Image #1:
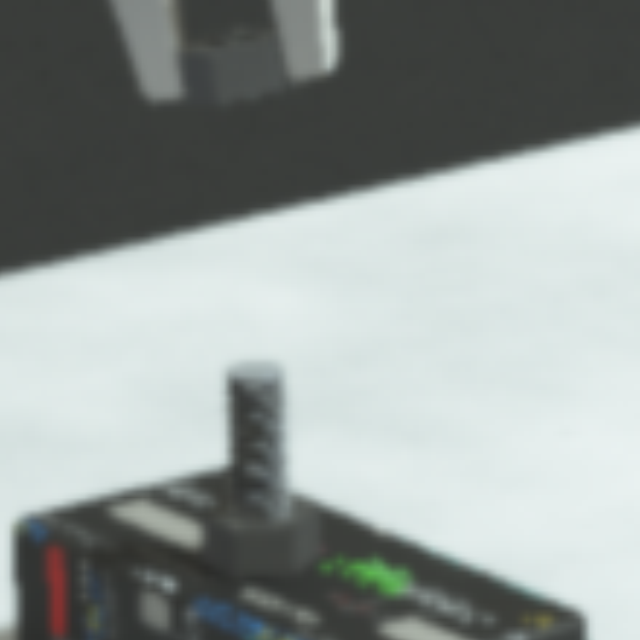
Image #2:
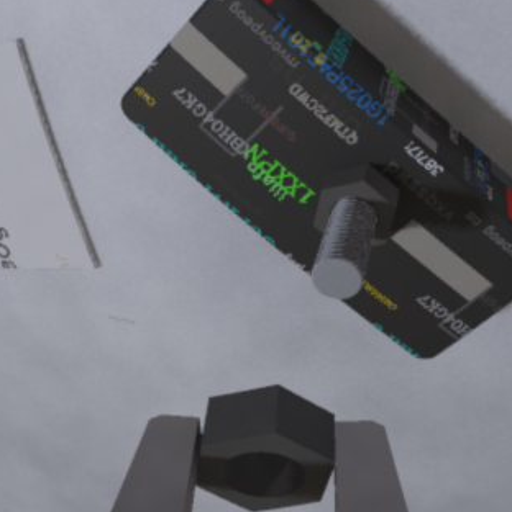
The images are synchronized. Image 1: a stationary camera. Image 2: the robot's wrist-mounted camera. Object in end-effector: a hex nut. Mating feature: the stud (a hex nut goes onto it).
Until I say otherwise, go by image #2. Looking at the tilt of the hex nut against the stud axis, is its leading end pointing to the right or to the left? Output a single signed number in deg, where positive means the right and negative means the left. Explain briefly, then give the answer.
Leading end at (266, 425)
10 mm back along its center line: (261, 500)
If it were straight, that would be at (241, 495)
The difference has a component of 20.8 px to the right
At about 10.63 px/mm, that's 20.8 / 10.63 = 2.0 mm
Its rear end leans asin(2.0 / 10) = 12° that way, so its leading end points to the left
Answer: -12
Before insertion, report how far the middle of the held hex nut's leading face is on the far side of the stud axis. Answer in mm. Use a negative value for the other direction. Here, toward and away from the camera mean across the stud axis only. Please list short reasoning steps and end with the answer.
Image #2: leading end at (266, 425), stud at (336, 279)
Image #1: leading end at (245, 93), stud at (255, 368)
Let g be the gap along the axis, d the offset away from image #2's camera, and s the offset to the right in image #2
s ≈ -2.8 mm
In image #2 it looks 17.5 mm out along the axis: 0.6 g + 0.8 d + 0.02 s = 17.5
In image #1 it looks 33.6 mm out along the axis: 0.96 g + 0.26 d + 0.13 s = 33.6
Solving: g = 36.9 mm, d = -5.8 mm
Answer: -5.8
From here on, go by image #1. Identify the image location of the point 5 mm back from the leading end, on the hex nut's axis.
(237, 53)
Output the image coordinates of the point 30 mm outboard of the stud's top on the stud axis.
(248, 136)
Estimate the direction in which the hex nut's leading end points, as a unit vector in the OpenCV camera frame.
[0.18, 0.97, 0.13]
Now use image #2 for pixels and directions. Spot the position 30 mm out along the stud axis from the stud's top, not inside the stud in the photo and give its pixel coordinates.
(295, 421)
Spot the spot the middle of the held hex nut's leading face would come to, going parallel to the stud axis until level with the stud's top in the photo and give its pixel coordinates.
(327, 244)
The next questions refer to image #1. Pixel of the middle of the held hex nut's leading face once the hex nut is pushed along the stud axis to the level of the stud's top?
(254, 383)
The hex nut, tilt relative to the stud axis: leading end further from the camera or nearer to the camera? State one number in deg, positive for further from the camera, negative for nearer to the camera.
-7
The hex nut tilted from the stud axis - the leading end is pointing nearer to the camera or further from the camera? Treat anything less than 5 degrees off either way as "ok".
nearer
